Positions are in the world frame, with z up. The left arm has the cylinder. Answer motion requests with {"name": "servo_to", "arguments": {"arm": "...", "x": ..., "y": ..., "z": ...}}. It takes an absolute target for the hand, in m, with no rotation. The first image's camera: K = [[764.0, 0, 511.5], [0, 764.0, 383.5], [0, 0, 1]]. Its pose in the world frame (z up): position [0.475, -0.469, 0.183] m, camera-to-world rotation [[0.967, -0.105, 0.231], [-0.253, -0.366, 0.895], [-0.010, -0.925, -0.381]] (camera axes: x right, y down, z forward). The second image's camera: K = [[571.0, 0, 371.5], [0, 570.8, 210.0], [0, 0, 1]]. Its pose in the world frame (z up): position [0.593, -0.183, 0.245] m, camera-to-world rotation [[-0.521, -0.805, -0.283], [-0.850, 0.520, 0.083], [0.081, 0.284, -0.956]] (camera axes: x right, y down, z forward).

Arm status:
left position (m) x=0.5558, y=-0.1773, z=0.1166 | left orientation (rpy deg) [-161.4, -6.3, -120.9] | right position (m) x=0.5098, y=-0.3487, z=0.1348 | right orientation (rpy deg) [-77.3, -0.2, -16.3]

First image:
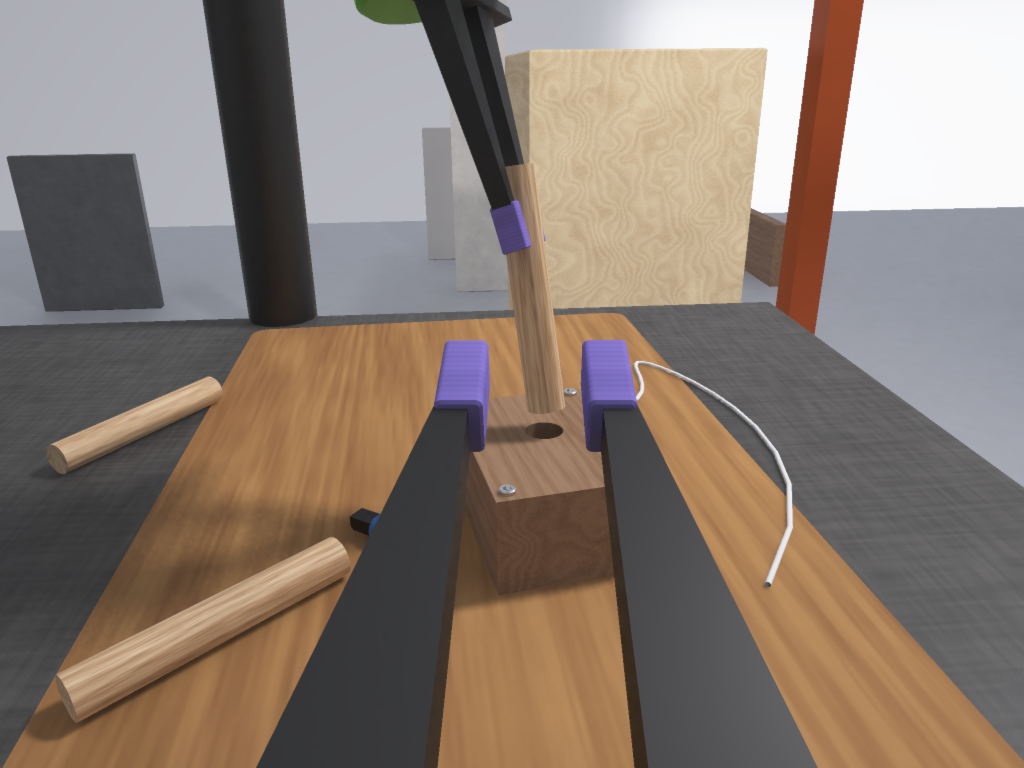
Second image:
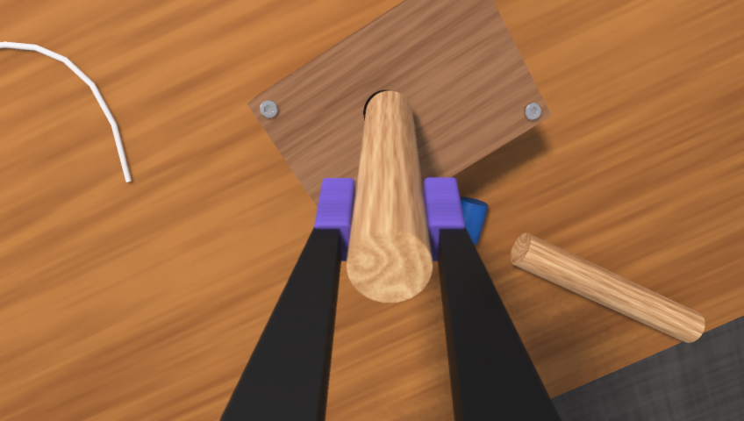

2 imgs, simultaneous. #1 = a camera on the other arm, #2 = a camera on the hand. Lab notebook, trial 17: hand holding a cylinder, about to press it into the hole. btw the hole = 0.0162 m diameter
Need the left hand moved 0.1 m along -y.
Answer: {"name": "servo_to", "arguments": {"arm": "left", "x": 0.5558, "y": -0.2773, "z": 0.1166}}
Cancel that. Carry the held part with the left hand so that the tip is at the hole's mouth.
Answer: {"name": "servo_to", "arguments": {"arm": "left", "x": 0.5550, "y": -0.1768, "z": 0.1060}}
